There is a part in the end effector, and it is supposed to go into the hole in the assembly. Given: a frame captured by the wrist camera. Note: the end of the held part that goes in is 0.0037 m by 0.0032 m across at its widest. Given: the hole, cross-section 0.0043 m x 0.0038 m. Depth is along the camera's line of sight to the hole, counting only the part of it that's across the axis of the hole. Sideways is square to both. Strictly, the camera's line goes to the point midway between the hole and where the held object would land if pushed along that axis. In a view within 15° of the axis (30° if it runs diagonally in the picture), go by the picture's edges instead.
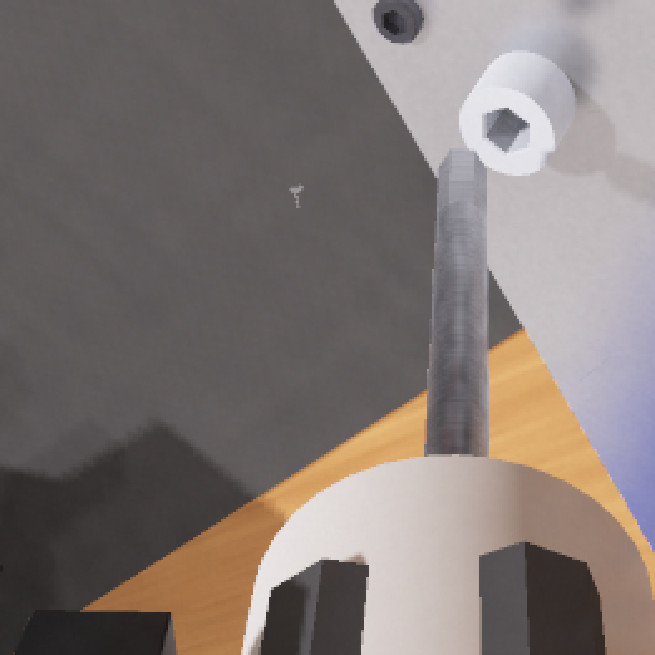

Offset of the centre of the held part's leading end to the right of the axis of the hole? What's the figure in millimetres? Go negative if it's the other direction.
-1.4

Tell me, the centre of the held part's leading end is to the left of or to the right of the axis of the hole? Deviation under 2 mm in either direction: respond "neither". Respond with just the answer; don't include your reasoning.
neither

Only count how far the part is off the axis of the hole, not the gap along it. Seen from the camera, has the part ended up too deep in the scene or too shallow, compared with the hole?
Too shallow

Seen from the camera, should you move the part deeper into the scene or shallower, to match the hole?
Deeper

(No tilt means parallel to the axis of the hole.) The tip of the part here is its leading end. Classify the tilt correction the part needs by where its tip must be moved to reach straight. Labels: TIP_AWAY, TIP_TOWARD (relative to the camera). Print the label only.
TIP_TOWARD

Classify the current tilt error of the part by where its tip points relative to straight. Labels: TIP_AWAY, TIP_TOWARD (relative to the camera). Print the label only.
TIP_AWAY

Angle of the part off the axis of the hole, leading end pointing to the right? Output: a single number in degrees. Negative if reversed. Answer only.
-13

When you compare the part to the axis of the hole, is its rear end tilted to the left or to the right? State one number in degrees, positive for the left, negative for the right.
-13
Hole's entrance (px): (506, 132)
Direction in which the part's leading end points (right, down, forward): [-0.01, -0.60, 0.80]
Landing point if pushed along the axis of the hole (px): (495, 115)
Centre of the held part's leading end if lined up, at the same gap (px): (473, 183)
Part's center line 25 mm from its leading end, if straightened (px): (322, 379)
